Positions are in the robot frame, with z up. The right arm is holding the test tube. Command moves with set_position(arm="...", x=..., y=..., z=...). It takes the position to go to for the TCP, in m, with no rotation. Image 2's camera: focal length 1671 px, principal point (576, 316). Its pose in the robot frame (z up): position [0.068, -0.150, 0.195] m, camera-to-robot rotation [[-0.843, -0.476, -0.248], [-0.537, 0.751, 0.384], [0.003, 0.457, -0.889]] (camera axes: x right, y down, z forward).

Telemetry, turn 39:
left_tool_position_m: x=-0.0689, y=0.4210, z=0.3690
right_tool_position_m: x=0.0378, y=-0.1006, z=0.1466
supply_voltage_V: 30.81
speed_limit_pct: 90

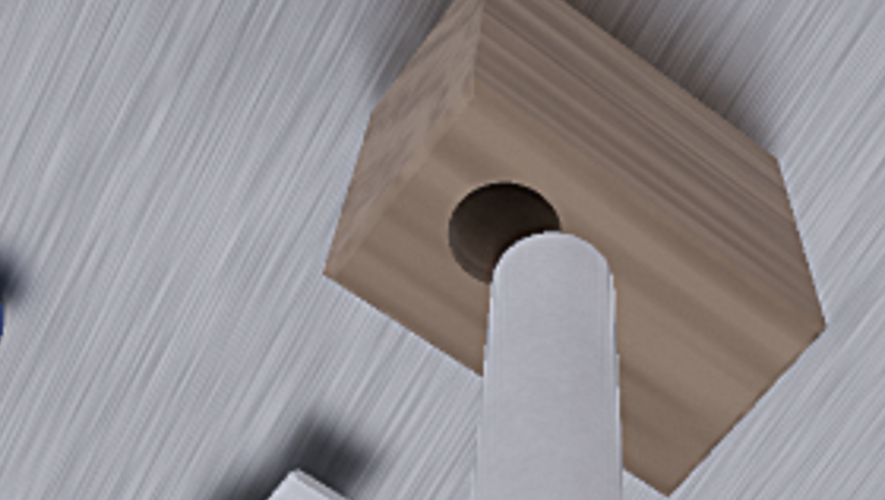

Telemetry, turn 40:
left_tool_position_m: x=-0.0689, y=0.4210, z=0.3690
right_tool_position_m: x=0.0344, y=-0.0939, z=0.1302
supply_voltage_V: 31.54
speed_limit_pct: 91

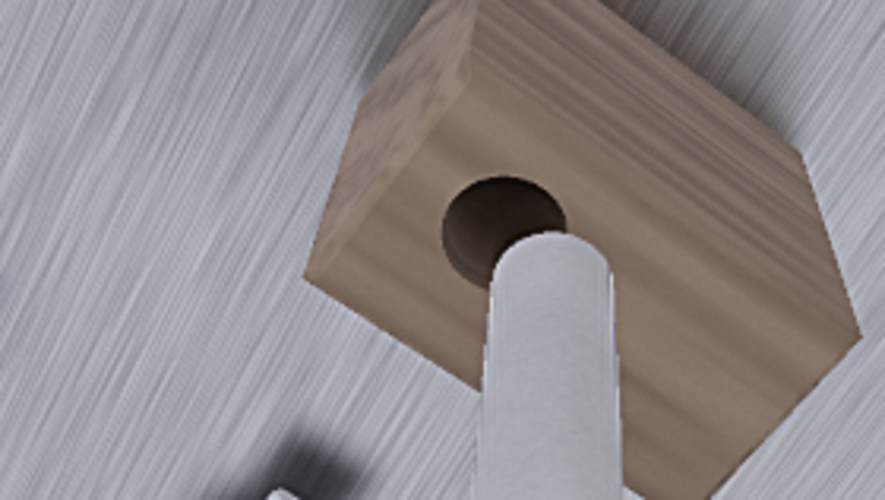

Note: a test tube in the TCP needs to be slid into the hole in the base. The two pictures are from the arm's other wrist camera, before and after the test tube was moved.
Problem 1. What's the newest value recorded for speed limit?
91%
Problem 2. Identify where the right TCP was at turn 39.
x=0.0378, y=-0.1006, z=0.1466
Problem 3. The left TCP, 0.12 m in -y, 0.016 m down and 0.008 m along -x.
set_position(arm="left", x=-0.0769, y=0.3010, z=0.3530)
